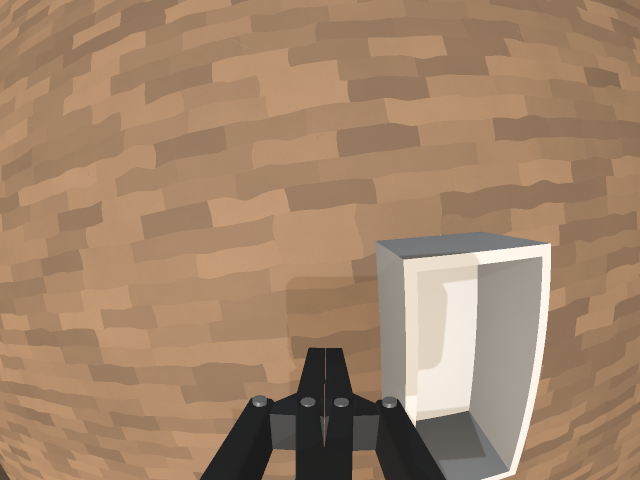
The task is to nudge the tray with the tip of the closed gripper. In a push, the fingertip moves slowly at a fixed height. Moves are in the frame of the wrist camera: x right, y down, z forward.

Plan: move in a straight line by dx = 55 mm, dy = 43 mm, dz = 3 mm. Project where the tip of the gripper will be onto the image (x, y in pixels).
[429, 428]

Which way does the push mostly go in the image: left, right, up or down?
right

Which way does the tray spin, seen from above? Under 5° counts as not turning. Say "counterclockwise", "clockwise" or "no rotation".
counterclockwise

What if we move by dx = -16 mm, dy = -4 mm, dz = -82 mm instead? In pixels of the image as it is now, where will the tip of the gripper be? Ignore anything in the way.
[257, 471]
